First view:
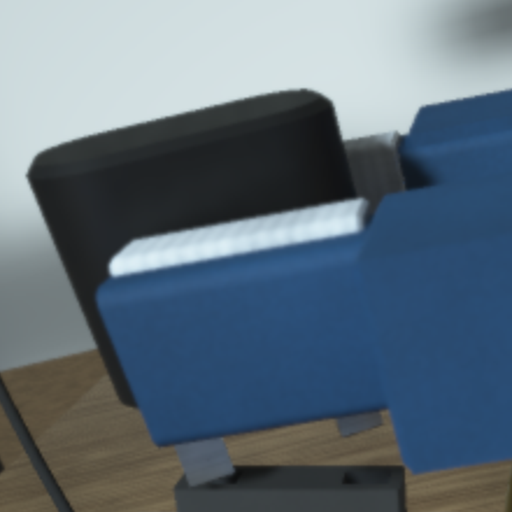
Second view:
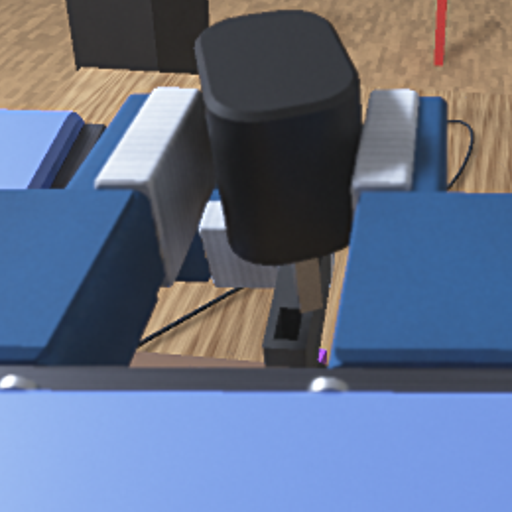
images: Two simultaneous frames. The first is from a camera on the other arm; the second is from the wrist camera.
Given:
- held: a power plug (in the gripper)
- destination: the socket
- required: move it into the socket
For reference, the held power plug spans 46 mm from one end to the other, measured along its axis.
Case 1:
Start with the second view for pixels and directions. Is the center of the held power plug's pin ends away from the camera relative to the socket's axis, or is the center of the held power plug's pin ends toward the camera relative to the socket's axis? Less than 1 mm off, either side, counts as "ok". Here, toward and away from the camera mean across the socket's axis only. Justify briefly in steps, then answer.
The second view: tip at [297, 261], socket at [298, 274]
The first view: tip at [287, 451], socket at [291, 477]
Let g be the gap along the axis, d the offset away from the second view's camera, and s the offset to the right in the second view
s ≈ 0.0 mm
In the second view it looks 2.6 mm out along the axis: 0.59 g + 0.81 d = 2.6
In the first view it looks 3.7 mm out along the axis: 0.9 g + 0.01 d + 0.43 s = 3.7
Solving: g = 4.1 mm, d = 0.2 mm
Answer: ok

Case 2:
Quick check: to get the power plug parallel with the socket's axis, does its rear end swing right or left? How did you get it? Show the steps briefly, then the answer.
Tip at [297, 261]
30 mm back along its center line: [282, 133]
If it were straight, that would be at [290, 154]
The difference has a component of 6.4 px left
At about 5.84 px/mm, that's 6.4 / 5.84 = 1.1 mm
Its rear end leans asin(1.1 / 30) = 2° that way, so its tip points right
Answer: Right

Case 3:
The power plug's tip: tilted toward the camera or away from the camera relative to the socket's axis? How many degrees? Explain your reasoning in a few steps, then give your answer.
Tip at [297, 261]
30 mm back along its center line: [282, 133]
If it were straight, that would be at [290, 154]
The difference has a component of 23.3 px away from the camera
At about 4.07 px/mm, that's 23.3 / 4.07 = 5.7 mm
Its rear end leans asin(5.7 / 30) = 11° that way, so its tip points toward the camera
Answer: 11° toward

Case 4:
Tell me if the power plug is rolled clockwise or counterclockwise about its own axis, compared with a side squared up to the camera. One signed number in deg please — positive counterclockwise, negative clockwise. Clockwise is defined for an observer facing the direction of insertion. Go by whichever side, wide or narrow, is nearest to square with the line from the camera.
6

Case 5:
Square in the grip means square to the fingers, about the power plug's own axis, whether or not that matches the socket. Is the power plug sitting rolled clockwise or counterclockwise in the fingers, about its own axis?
Counterclockwise

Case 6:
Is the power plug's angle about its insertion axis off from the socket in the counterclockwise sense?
Yes.

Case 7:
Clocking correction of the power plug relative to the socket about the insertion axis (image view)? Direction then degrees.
CW 21 deg
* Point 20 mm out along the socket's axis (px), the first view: [278, 346]
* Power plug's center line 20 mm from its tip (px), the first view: [245, 323]
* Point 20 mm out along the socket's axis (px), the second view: [293, 208]
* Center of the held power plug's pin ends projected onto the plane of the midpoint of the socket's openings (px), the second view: [298, 273]
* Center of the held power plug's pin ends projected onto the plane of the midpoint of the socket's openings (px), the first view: [290, 477]
